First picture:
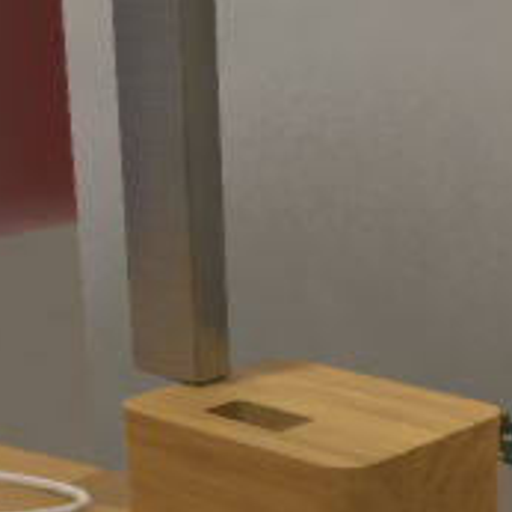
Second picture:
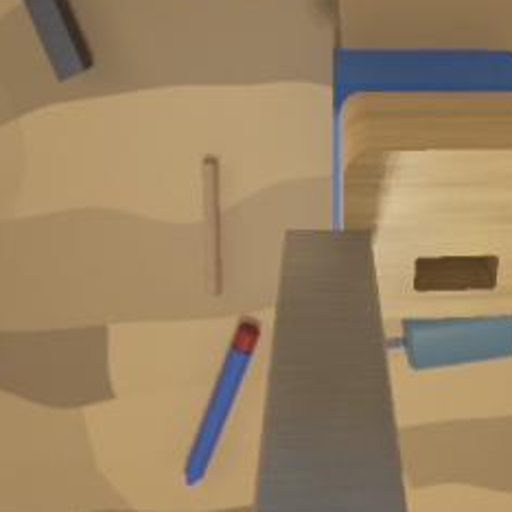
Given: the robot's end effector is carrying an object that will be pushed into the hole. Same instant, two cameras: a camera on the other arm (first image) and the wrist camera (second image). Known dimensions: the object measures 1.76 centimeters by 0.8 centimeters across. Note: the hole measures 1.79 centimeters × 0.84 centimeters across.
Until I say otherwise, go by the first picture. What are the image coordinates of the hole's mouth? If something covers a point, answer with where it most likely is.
(258, 415)

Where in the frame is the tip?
(181, 375)

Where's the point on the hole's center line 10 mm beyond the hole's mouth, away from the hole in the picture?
(255, 353)

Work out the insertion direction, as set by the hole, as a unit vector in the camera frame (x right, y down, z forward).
[0.00, 0.97, 0.25]

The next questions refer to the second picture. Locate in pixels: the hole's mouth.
(456, 273)

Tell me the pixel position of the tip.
(327, 245)

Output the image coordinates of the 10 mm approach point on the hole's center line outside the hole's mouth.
(464, 297)

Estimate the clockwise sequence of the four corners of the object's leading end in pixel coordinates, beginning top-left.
(289, 232), (365, 232), (365, 258), (290, 258)

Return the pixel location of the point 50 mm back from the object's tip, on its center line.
(328, 398)

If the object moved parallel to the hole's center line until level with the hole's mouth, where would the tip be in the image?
(327, 245)

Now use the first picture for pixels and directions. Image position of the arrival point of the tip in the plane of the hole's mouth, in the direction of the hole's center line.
(181, 376)

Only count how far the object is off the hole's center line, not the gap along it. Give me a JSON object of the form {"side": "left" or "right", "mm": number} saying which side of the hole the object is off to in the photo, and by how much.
{"side": "left", "mm": 12.1}

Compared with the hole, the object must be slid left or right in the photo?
Right

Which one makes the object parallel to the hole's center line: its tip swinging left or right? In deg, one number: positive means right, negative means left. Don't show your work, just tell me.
0

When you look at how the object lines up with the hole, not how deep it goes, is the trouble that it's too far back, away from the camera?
Yes

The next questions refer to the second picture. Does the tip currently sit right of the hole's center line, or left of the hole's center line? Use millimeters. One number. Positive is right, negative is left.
-25.3

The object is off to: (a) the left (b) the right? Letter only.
a
